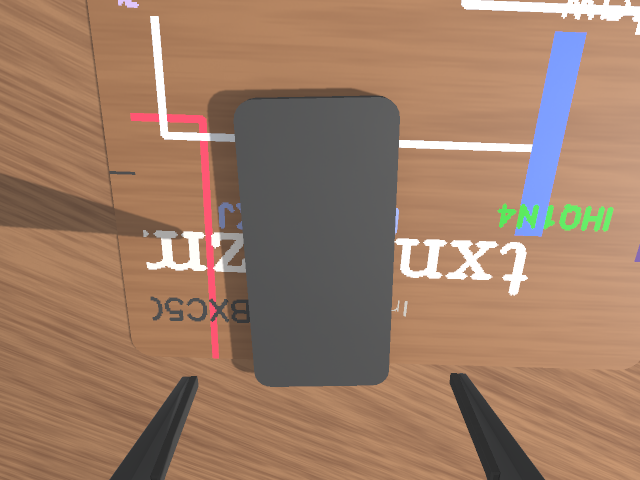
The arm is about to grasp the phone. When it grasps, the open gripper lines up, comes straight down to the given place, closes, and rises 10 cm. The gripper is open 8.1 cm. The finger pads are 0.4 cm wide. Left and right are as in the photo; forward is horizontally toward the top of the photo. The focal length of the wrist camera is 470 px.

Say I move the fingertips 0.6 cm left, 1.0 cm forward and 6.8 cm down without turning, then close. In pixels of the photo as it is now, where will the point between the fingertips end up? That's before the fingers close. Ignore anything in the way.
[309, 264]

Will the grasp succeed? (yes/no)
yes

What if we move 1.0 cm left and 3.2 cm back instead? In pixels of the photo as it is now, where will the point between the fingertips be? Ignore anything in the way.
[296, 455]

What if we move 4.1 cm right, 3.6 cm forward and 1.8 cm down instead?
[447, 254]

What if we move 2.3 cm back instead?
[323, 434]

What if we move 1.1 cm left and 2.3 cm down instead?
[294, 339]
